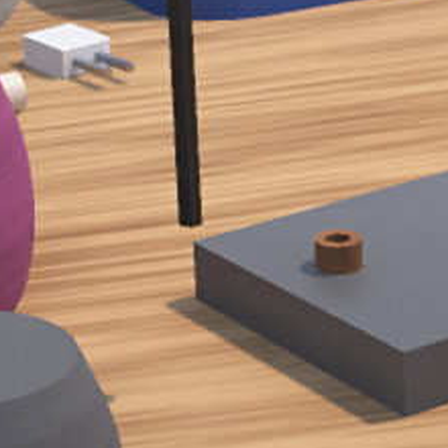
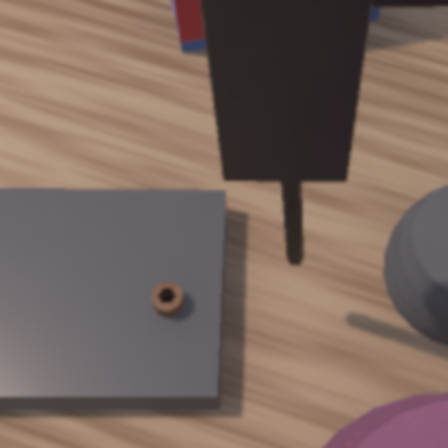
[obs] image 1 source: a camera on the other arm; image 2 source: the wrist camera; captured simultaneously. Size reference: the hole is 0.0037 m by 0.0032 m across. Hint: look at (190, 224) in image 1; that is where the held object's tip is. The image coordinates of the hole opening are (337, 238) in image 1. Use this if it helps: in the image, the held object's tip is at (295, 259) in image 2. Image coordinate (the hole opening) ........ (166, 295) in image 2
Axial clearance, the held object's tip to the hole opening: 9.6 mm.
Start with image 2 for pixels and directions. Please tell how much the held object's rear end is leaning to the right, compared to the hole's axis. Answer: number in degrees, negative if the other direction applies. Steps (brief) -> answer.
Lower end at (295, 259)
30 mm back along its center line: (291, 189)
If it were straight, that would be at (297, 183)
The difference has a component of 7.1 px to the left
At about 6.1 px/mm, that's 7.1 / 6.1 = 1.2 mm
Its rear end leans asin(1.2 / 30) = 2° that way, so its lower end points to the right
So: -2
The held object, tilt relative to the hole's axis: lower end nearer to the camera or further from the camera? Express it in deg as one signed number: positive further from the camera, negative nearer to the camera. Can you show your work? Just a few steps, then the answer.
If it were straight, the held object would be seen about 25° from end-on
It's seen about 22° from end-on
Its rear end leans 25 - 22 = 3° nearer to the camera, so its lower end points further from the camera
So: 3
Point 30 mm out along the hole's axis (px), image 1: (330, 27)
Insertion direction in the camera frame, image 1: [0.12, 0.95, 0.29]
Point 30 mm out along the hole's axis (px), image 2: (147, 228)
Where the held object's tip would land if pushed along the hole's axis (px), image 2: (294, 279)
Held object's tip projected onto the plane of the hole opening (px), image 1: (194, 292)
